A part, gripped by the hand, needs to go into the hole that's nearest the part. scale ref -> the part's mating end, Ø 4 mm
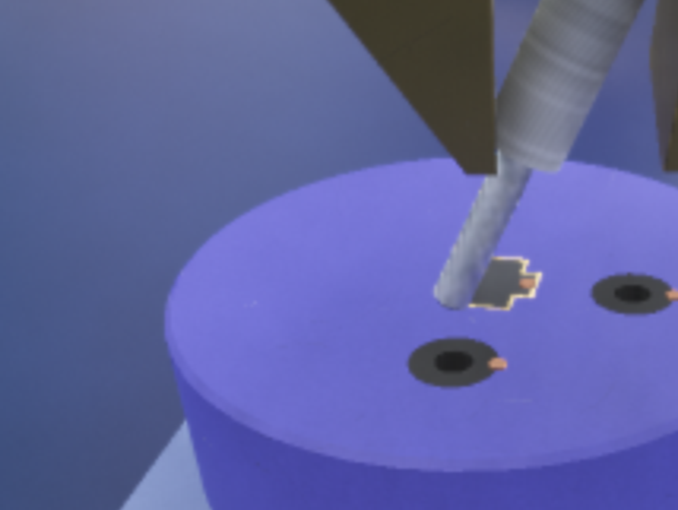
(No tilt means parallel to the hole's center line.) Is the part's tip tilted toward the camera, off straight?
Yes.

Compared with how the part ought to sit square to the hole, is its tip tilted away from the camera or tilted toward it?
Toward it

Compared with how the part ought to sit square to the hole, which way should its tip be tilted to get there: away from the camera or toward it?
Away from the camera

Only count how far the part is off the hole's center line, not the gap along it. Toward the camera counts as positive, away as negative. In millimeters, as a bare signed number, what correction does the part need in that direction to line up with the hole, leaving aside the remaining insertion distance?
-3.3

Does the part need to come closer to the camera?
No.

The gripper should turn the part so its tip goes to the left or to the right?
So the tip goes to the right.

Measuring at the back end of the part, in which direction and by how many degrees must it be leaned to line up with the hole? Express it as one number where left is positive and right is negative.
+26°
